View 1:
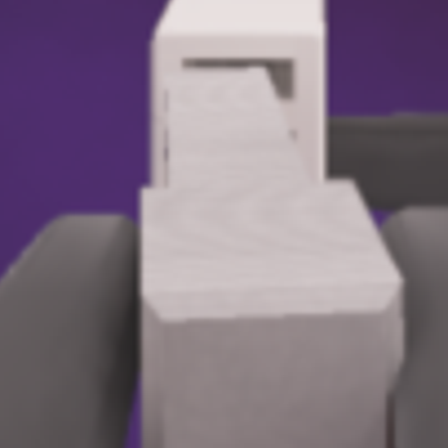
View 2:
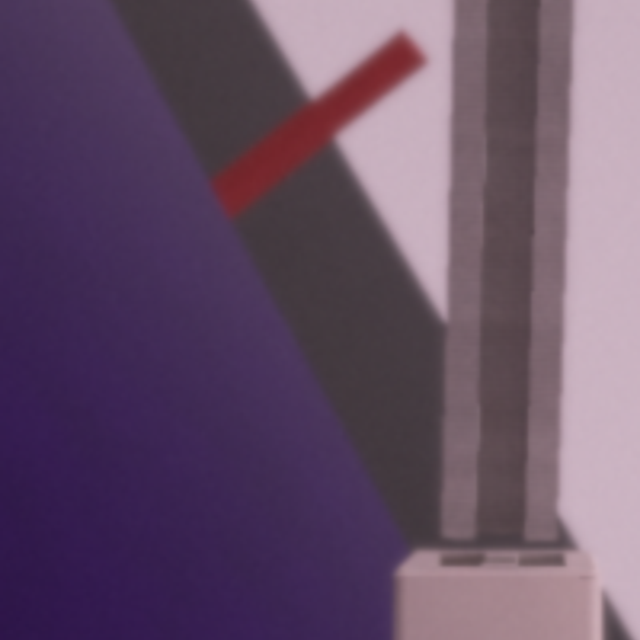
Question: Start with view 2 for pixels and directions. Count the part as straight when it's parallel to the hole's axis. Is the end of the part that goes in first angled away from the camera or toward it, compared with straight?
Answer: away
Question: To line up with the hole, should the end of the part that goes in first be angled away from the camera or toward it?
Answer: toward
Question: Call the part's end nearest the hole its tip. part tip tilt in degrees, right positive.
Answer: -2
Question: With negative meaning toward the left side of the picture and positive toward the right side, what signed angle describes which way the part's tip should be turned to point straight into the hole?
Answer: +2°
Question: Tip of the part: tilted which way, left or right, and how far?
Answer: 2° to the left
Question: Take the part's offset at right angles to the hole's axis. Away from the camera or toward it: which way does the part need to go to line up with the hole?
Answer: toward
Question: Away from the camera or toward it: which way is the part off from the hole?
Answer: away
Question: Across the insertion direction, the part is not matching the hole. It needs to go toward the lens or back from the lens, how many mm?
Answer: Toward the lens, 2.0 mm.
